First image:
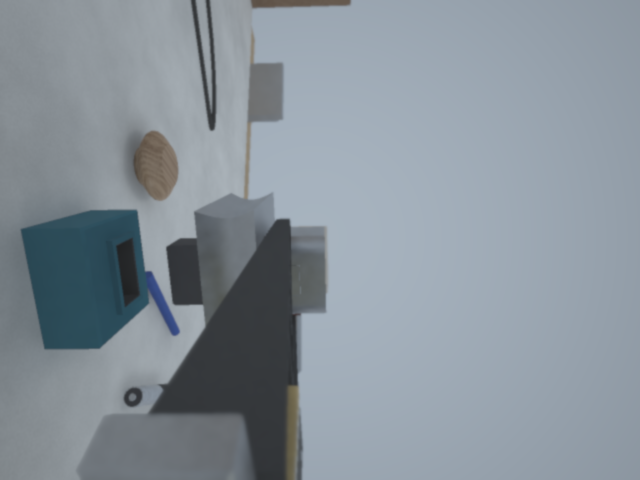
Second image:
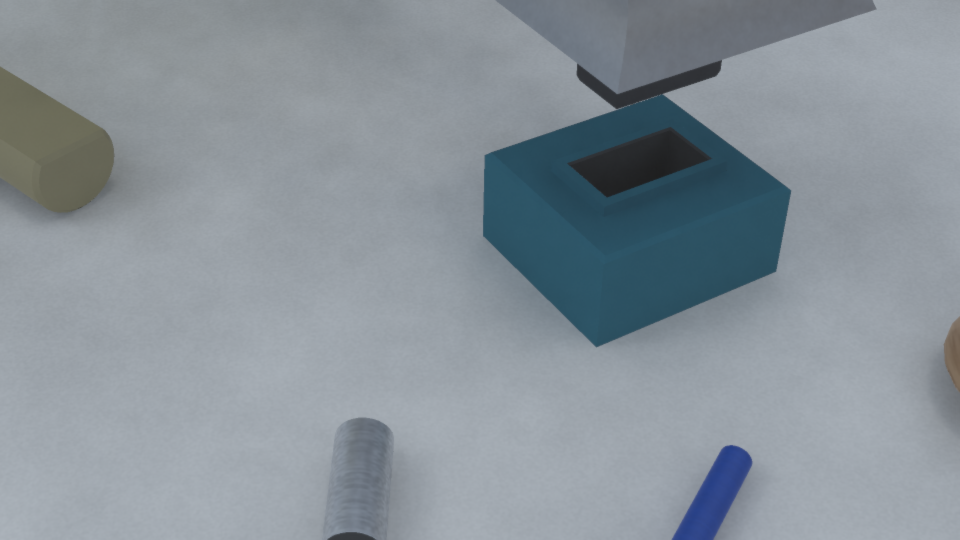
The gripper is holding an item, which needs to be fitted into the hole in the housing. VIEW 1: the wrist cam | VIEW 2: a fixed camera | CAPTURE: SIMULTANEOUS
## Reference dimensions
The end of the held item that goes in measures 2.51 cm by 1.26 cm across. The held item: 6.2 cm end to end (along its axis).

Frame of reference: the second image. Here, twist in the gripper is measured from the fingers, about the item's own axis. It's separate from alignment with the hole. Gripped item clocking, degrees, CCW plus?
-19.5°
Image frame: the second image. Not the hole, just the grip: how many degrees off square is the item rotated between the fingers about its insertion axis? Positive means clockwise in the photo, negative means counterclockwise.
19.5°
